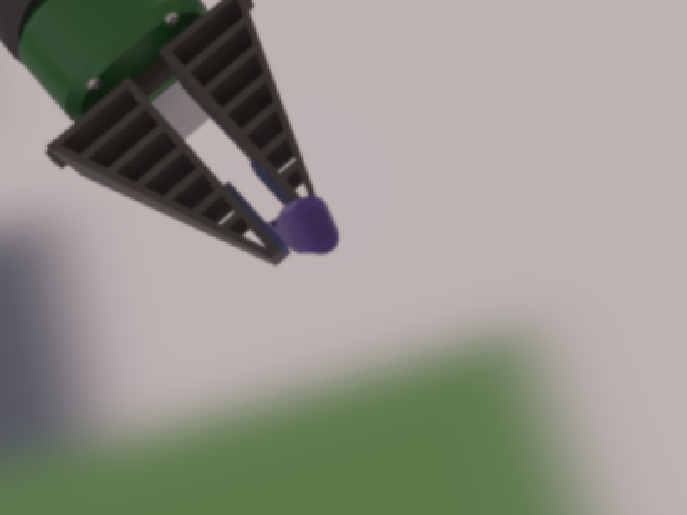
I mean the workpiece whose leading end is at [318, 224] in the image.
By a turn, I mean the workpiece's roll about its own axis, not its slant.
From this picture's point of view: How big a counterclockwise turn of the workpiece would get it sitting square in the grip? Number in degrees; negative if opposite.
17

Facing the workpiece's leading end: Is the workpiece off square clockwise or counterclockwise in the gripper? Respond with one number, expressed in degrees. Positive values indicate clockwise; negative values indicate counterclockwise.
17

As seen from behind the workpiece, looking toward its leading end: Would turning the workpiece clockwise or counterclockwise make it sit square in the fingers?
clockwise

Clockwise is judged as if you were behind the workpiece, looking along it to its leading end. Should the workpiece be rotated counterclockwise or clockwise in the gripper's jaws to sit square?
clockwise
